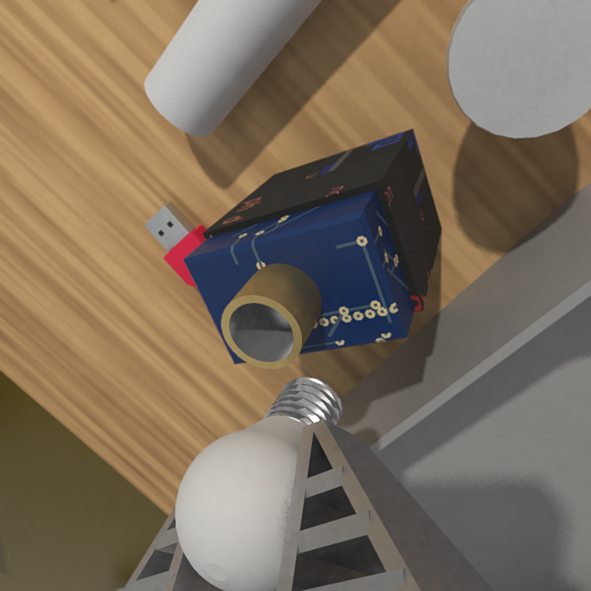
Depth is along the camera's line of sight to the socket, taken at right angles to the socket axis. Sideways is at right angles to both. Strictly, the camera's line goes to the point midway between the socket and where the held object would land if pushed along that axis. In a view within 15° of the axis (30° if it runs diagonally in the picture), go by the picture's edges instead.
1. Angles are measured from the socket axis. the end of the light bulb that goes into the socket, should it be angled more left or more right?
left
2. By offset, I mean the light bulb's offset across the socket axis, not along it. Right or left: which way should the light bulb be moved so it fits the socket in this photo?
left
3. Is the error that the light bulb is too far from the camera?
Yes
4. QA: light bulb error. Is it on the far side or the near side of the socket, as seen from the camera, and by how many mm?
Far side, 6.5 mm
